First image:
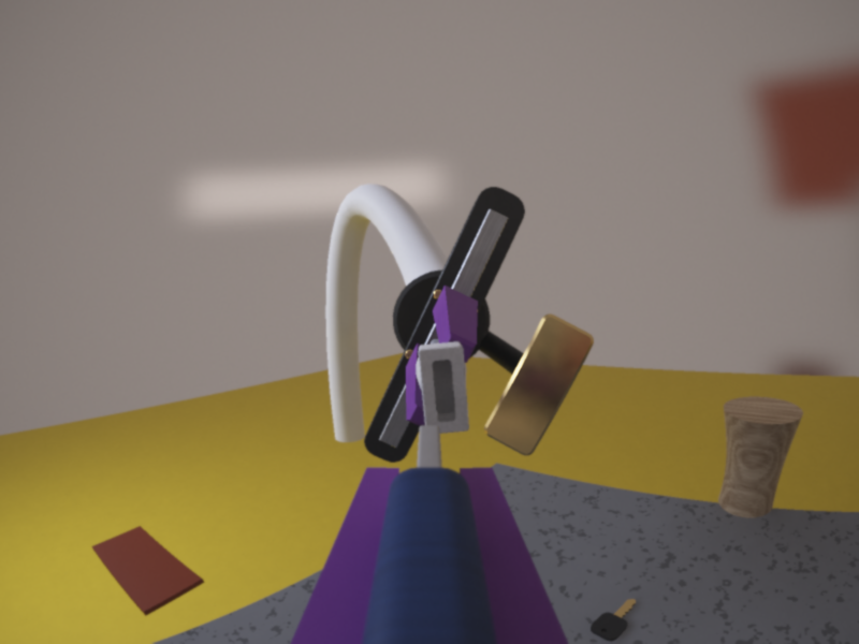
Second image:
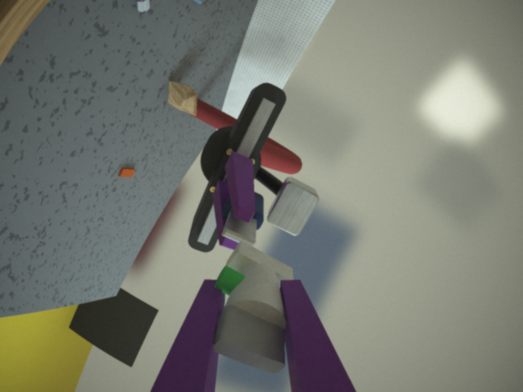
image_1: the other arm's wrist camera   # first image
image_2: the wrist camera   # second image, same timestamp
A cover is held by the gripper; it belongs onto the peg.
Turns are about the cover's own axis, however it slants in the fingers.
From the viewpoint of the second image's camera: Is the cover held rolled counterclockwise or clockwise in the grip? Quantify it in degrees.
30.4 deg clockwise

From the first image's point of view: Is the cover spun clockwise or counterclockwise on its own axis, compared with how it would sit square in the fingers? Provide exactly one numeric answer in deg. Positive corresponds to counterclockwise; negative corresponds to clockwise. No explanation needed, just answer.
30.4
